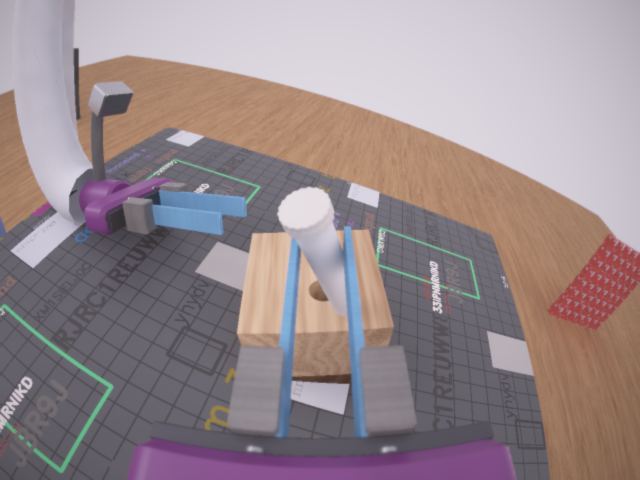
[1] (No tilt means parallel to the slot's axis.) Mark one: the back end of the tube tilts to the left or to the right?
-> left
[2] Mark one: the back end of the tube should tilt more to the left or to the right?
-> right
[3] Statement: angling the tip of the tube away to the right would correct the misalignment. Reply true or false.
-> false
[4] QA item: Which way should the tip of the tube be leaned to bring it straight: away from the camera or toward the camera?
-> The tip should be leaned 14.4° toward the camera.
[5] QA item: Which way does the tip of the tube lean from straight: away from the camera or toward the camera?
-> The tip leans 14.4° away from the camera.
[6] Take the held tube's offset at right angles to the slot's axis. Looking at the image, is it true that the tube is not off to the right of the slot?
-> No
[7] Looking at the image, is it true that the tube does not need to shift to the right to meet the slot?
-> Yes
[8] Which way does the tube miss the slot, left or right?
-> right
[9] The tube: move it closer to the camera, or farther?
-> Farther
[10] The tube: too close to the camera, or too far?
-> Too close
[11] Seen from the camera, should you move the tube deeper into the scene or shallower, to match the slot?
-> Deeper
